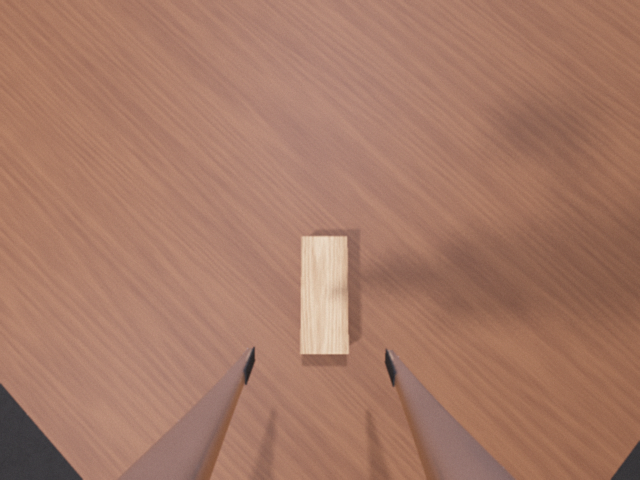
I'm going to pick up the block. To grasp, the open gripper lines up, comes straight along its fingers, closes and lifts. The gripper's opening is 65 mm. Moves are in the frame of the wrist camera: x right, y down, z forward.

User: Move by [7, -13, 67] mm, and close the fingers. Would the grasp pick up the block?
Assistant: No

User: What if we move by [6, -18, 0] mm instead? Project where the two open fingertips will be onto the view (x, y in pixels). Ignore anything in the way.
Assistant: [267, 317] and [397, 319]

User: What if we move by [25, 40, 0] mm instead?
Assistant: [305, 434] and [435, 435]

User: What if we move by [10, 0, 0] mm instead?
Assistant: [275, 353] and [405, 355]

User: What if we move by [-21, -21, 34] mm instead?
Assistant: [232, 299] and [338, 300]
